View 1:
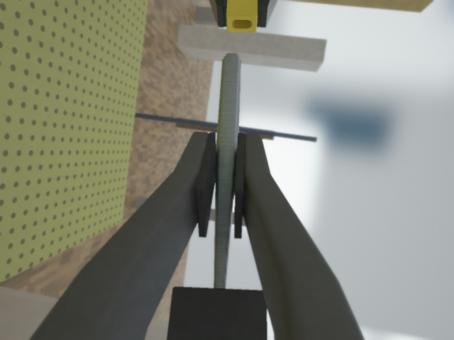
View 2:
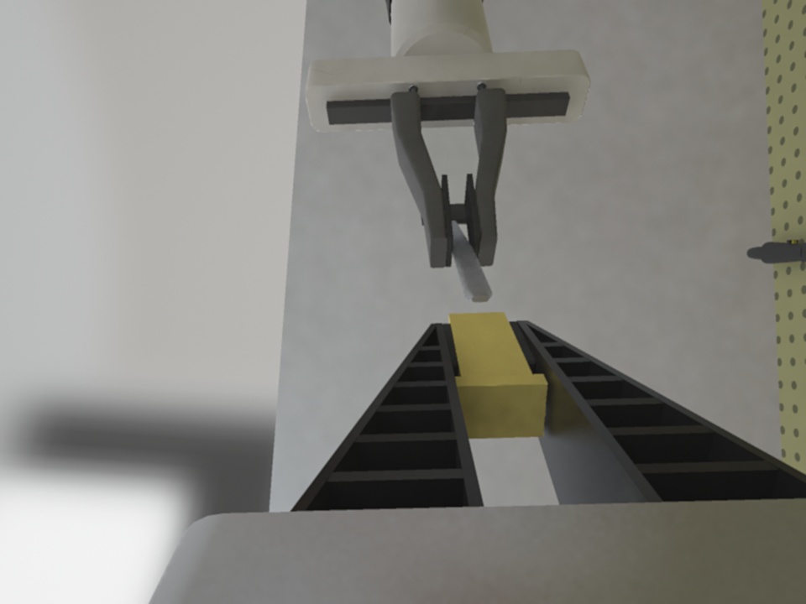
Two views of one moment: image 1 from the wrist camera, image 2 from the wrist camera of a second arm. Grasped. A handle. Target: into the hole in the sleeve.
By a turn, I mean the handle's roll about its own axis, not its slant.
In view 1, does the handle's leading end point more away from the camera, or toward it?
away

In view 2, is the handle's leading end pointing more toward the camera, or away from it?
toward

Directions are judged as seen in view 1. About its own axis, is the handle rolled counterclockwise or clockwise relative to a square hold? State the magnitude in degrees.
0 degrees
